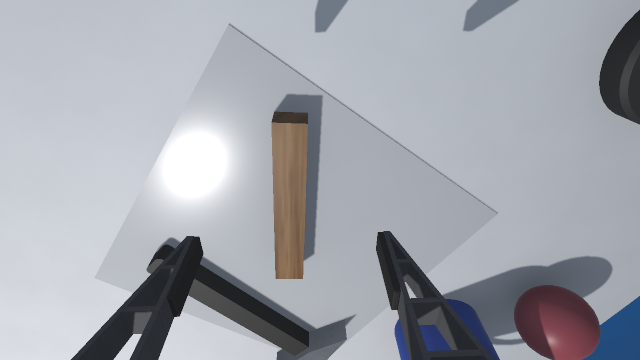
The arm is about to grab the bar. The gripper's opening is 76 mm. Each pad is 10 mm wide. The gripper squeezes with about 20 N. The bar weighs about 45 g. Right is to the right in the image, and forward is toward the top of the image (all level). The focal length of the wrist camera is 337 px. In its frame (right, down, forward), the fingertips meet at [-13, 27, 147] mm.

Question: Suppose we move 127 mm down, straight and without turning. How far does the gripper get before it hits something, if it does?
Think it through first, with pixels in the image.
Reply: Path of the gripper's tip: [289, 242] to [297, 130]
Height above the table: 118 mm to -9 mm
After 118 mm, a finger hits the table at [348, 140].
Answer: About 118 mm

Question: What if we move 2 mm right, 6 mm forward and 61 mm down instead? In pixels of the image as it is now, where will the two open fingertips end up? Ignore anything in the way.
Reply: [231, 166] and [362, 164]

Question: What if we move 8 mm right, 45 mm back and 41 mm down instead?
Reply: [246, 255] and [371, 251]
